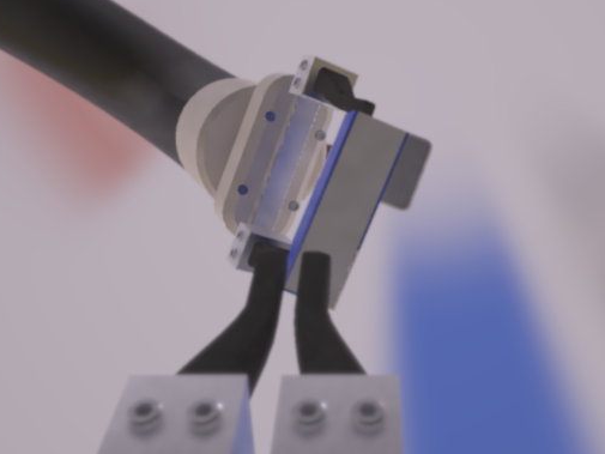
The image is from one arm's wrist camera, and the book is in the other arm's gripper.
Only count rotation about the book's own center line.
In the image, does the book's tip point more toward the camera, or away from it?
toward
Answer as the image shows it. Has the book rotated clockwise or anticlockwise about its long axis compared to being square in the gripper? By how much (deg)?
clockwise, 2.2°
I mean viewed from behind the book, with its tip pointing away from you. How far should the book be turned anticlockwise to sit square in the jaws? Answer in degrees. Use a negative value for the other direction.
-2.2
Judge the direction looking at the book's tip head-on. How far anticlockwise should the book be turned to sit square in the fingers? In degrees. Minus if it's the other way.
+2.2
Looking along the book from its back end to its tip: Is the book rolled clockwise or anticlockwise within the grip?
anticlockwise
